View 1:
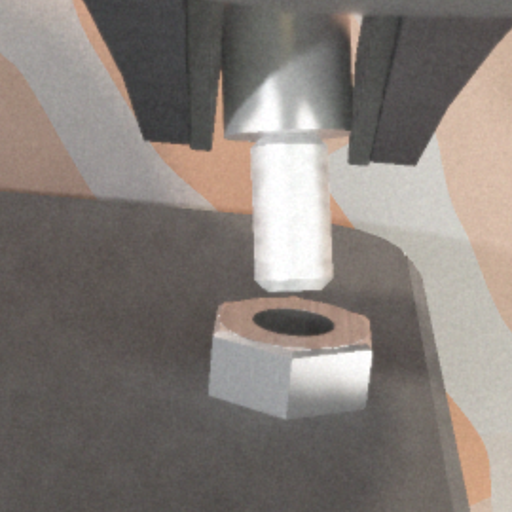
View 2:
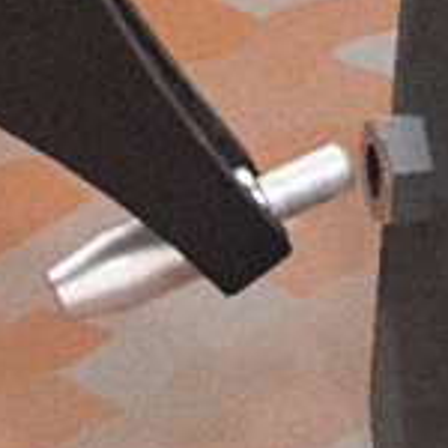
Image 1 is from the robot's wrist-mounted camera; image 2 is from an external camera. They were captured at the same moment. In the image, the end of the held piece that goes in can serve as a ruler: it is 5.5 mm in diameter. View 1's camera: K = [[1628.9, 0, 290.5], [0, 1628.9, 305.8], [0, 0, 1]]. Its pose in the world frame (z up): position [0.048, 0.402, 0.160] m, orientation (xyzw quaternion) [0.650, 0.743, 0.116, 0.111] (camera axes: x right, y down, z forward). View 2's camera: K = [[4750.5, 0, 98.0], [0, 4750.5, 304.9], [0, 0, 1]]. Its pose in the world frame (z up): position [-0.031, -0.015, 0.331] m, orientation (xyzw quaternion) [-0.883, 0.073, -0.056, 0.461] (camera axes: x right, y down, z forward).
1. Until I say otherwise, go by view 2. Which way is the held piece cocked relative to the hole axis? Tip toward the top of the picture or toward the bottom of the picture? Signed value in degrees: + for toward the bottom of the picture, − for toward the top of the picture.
-19
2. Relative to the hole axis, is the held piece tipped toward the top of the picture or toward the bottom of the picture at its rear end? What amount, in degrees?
Down, 19°
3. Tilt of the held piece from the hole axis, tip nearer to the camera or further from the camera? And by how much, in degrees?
Nearer, 4°
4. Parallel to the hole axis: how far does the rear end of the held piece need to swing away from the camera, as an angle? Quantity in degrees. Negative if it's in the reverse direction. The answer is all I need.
-4
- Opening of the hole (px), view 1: (293, 322)
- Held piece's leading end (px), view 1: (294, 290)
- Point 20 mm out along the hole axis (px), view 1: (320, 48)
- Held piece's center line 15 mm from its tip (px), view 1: (286, 79)
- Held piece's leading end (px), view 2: (349, 163)
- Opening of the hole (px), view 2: (373, 171)
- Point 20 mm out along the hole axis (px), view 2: (195, 188)
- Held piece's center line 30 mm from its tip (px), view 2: (100, 277)
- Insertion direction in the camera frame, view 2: [0.98, -0.10, 0.20]
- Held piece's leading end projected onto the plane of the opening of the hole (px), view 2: (375, 160)
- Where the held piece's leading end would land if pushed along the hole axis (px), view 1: (290, 329)
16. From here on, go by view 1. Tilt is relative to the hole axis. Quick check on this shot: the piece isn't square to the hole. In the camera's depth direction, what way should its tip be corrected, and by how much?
Away from the camera, 18°
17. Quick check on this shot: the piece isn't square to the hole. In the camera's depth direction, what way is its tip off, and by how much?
Toward the camera, 18°
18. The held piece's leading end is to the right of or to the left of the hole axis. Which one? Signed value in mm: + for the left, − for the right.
0.2
